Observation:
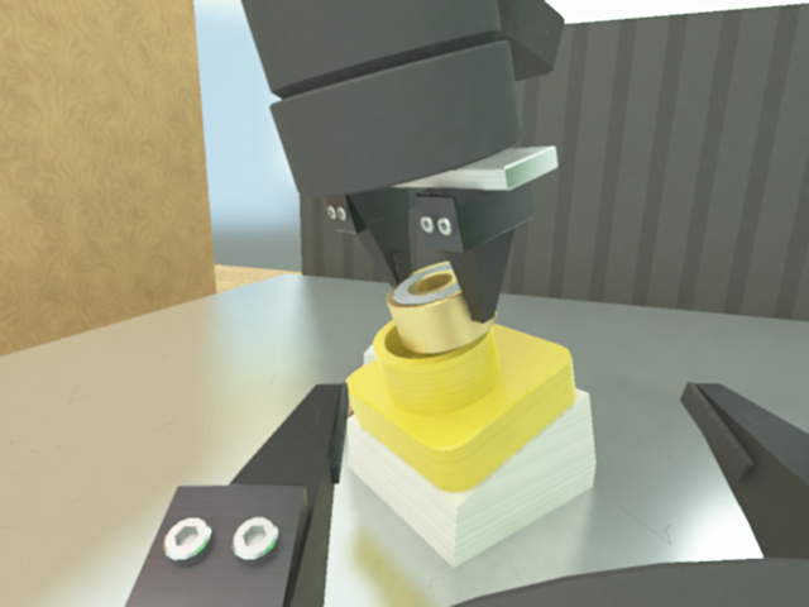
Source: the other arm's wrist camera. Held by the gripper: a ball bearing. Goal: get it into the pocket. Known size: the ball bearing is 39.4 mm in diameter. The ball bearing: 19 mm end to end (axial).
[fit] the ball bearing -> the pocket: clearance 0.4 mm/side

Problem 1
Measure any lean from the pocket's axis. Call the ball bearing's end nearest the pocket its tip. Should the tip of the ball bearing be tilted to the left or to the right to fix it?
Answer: The tip should be tilted to the left.
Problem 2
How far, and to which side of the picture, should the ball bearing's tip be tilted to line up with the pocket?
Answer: 5° to the left
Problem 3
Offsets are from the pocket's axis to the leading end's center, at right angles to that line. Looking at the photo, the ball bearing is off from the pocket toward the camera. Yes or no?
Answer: Yes
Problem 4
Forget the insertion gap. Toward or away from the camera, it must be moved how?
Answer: Away from the camera
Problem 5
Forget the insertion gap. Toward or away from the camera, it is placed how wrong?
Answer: Too much toward the camera
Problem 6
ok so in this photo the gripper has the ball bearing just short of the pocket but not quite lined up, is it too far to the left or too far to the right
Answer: too far to the right
